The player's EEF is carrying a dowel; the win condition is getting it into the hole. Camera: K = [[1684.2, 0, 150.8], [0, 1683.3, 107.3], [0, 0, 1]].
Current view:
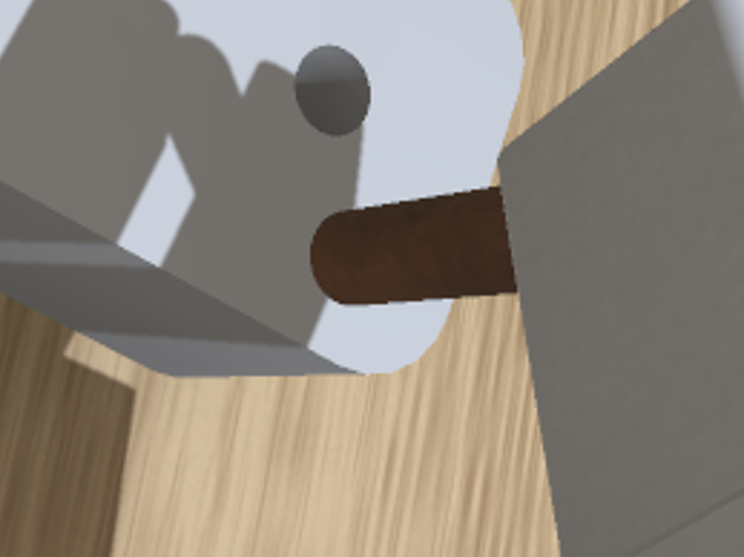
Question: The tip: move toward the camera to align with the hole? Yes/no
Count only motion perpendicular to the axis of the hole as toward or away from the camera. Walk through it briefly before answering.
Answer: Tip at [349, 258], hole at [333, 90]
Gap along the axis ≈ 10.8 mm
Pushed straight in, it lands at [268, 267]
Its miss has a component of 98.5 px toward the camera
Scale that way ≈ 10.19 px/mm
Offset = 98.5 / 10.19 = 9.7 mm
=> No
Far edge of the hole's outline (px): [369, 84]
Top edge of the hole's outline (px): [323, 45]
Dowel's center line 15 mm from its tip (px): [483, 242]
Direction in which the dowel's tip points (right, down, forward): [-0.49, 0.15, 0.86]
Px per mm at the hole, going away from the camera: 9.8
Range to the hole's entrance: 13.9 cm
